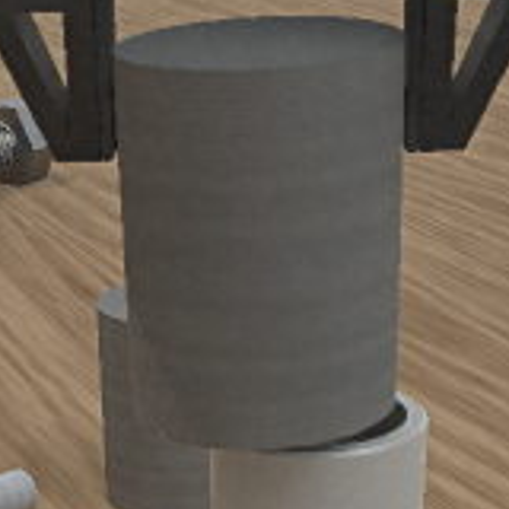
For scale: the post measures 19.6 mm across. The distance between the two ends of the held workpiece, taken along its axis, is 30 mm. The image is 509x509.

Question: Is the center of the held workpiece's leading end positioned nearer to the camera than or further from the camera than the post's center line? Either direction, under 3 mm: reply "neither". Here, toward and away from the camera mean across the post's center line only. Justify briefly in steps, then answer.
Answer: Leading end at [263, 403], post at [317, 414]
Gap along the axis ≈ 1.4 mm
Pushed straight on, it lands at [263, 418]
Its miss has a component of 3.6 px nearer to the camera
Scale that way ≈ 3.88 px/mm
Offset = 3.6 / 3.88 = 0.9 mm
Final answer: neither

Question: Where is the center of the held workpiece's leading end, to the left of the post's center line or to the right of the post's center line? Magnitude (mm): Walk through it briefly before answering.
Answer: Leading end at [263, 403], post at [317, 414]
Gap along the axis ≈ 1.4 mm
Pushed straight on, it lands at [263, 418]
Its miss has a component of 54.0 px to the left
Scale that way ≈ 11.14 px/mm
Offset = 54.0 / 11.14 = 4.8 mm
Final answer: Left, 4.8 mm
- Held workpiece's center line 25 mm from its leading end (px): [258, 105]
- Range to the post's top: 16.4 cm
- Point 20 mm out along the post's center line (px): [321, 182]
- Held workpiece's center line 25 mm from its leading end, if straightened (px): [263, 105]
